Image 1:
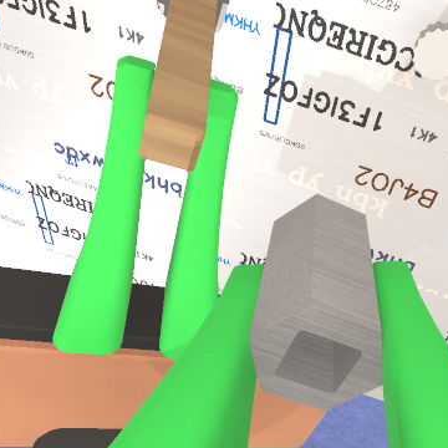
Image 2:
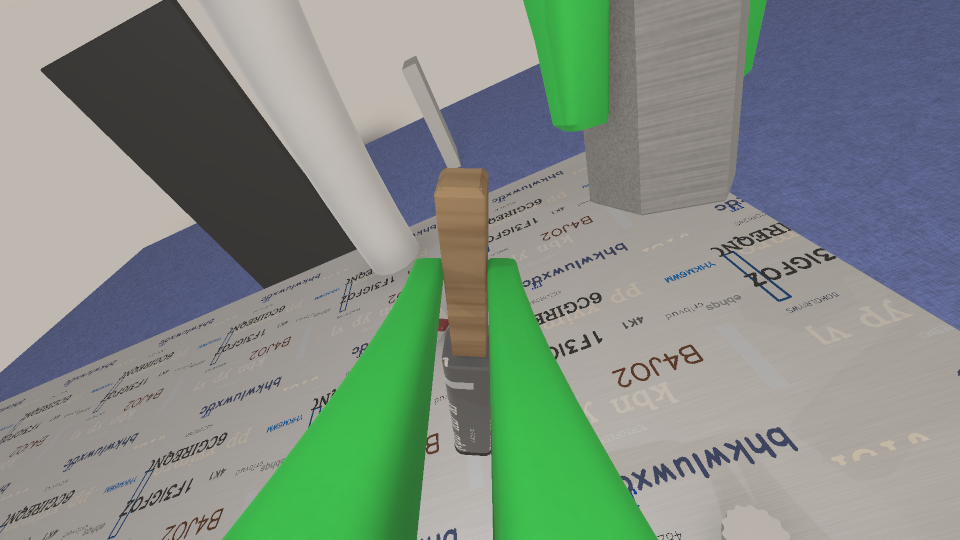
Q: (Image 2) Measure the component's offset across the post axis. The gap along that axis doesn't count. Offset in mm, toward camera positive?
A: 3.9 mm

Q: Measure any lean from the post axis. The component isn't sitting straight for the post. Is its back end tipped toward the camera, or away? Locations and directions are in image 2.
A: Away

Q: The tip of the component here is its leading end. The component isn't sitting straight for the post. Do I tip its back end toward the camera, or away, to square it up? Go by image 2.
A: Toward

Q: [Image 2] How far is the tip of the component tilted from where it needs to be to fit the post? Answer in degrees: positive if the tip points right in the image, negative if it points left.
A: +16°

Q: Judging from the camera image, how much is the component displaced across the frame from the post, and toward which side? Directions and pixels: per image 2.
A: 33.1 mm toward the right
